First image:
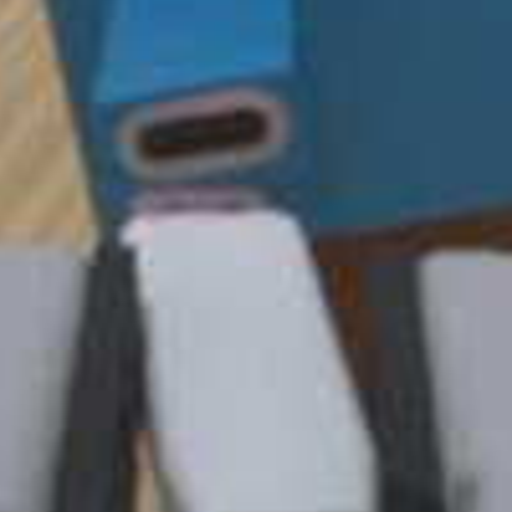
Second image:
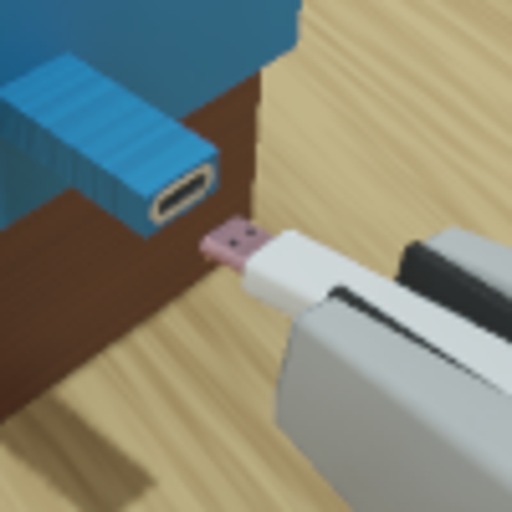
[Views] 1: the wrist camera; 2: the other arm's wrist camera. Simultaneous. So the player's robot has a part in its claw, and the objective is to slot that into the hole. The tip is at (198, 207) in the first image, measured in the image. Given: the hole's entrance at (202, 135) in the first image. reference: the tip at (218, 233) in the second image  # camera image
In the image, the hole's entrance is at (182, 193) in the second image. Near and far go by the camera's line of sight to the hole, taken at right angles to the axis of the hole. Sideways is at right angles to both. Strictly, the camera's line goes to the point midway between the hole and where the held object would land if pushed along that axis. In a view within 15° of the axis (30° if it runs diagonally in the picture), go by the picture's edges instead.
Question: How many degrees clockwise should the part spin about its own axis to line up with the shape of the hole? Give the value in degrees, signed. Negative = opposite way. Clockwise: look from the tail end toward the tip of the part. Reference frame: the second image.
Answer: -11
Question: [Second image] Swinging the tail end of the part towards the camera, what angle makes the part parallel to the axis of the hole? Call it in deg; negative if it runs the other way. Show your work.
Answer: If it were straight, the part would be seen about 61° from end-on
It's seen about 66° from end-on
Its tail end leans 66 - 61 = 5° further from the camera, so its tip points nearer to the camera
=> 5
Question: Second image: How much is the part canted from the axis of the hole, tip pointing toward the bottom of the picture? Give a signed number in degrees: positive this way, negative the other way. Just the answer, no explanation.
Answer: 5
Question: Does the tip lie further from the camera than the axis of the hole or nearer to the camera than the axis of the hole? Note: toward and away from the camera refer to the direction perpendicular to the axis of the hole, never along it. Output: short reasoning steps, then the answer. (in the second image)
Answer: The second image: tip at (218, 233), hole at (182, 193)
The first image: tip at (198, 207), hole at (202, 135)
Let g be the gap along the axis, d the offset away from the second image's camera, and s the offset downward in the second image
s ≈ 1.6 mm
In the second image it looks 6.4 mm out along the axis: 0.86 g + 0.52 d = 6.4
In the first image it looks 0.1 mm across the axis (right is positive): 0.8 d - 0.6 s = 0.1
Solving: g = 6.6 mm, d = 1.3 mm
=> further
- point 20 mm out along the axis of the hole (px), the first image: (192, 268)
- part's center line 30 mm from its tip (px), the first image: (254, 433)
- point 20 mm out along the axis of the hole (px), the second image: (304, 276)
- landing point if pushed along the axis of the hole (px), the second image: (179, 207)
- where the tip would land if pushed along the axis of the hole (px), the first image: (201, 165)
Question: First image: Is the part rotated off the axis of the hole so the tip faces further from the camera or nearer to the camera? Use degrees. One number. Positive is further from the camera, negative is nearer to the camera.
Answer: 2
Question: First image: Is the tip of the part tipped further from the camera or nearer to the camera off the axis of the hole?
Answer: further
